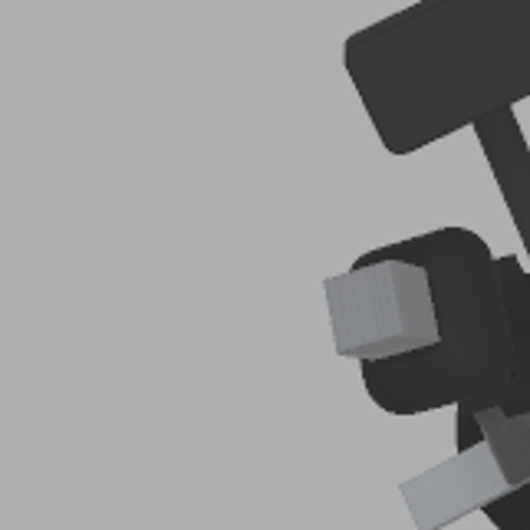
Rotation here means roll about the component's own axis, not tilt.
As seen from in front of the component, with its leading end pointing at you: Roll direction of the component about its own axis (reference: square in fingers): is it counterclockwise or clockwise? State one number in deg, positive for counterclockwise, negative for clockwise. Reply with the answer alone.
-15
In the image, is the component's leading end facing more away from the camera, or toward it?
toward
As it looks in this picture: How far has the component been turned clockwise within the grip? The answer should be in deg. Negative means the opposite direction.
15
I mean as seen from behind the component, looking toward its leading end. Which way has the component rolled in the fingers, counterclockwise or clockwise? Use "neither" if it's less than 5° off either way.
counterclockwise
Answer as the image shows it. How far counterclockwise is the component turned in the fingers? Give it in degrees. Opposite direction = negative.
-15
